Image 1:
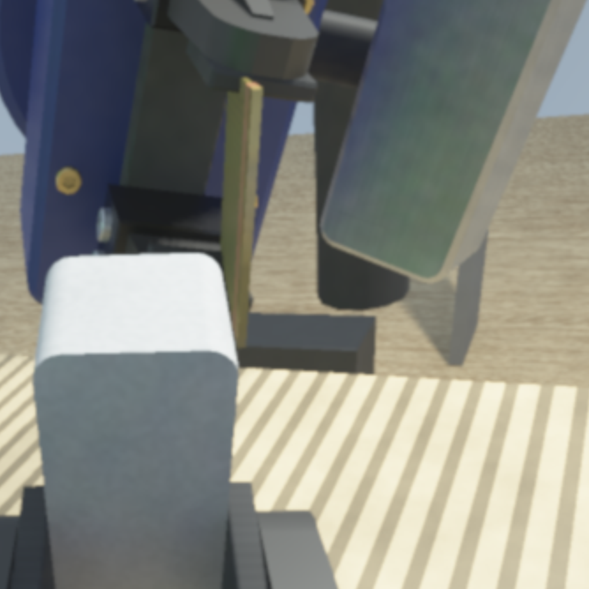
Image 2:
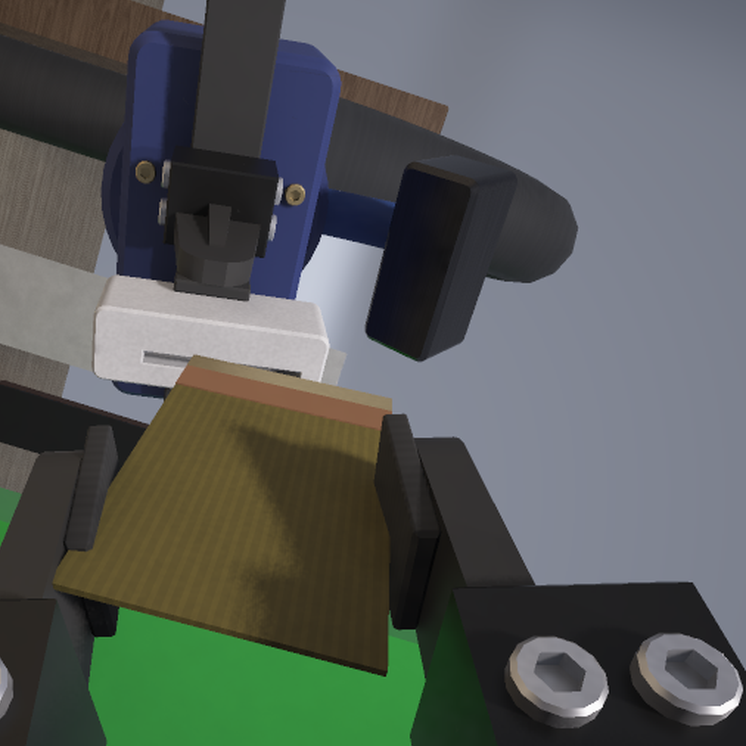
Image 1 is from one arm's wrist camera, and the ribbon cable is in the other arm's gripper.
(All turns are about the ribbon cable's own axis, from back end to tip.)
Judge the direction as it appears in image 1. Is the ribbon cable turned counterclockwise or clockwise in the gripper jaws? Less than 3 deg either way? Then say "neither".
counterclockwise
